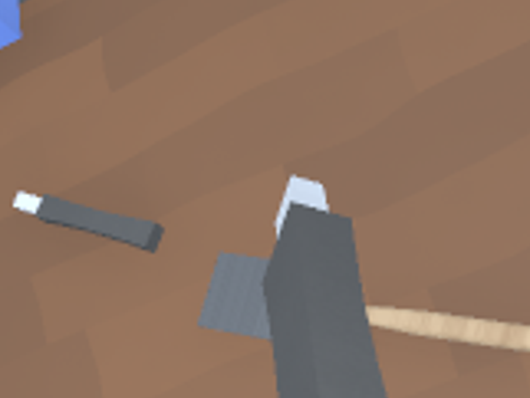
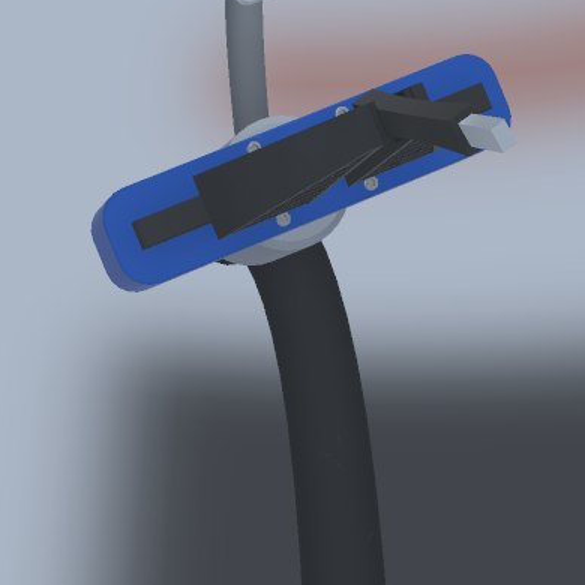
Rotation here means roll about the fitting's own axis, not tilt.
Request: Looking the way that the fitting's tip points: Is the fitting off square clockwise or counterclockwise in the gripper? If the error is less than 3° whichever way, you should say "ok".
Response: clockwise

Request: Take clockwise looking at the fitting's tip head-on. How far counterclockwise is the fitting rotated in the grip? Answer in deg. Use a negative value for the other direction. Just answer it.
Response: 15.2

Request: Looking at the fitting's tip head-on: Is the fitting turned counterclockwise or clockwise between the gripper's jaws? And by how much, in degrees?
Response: counterclockwise, 15.2°

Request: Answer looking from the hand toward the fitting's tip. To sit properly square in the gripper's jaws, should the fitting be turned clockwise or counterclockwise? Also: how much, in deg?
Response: counterclockwise, 15.2°
